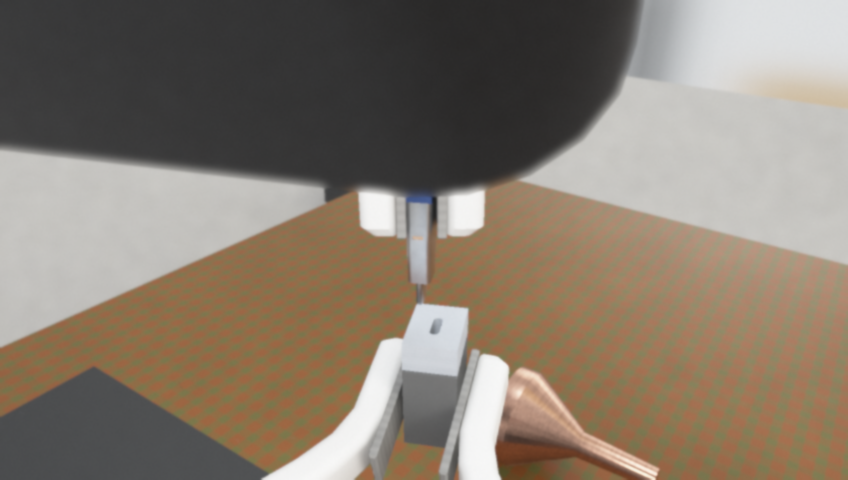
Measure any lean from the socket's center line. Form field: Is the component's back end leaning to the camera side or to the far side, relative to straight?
The back end leans 3° to the far side.
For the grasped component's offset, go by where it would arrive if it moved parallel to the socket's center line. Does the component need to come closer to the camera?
No.
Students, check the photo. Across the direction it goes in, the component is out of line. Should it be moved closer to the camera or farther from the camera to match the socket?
Farther
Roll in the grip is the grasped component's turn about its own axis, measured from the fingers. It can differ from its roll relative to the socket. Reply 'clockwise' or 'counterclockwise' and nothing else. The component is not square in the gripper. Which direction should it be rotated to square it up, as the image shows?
counterclockwise
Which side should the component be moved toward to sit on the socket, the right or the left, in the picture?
right
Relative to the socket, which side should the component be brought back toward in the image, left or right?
Right
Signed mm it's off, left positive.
2.7 mm
